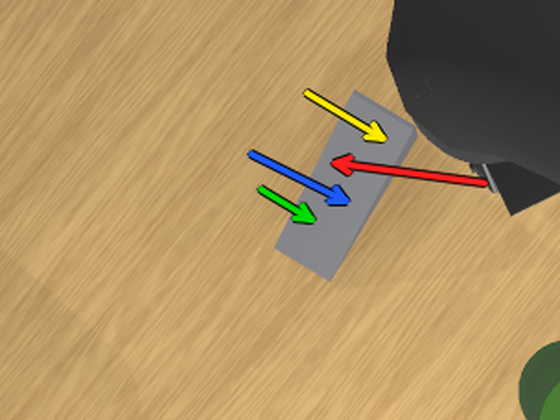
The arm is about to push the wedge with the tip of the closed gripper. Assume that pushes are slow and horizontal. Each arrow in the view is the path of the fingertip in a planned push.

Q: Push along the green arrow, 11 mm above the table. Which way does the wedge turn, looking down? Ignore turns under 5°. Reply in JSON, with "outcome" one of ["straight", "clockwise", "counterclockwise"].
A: {"outcome": "counterclockwise"}
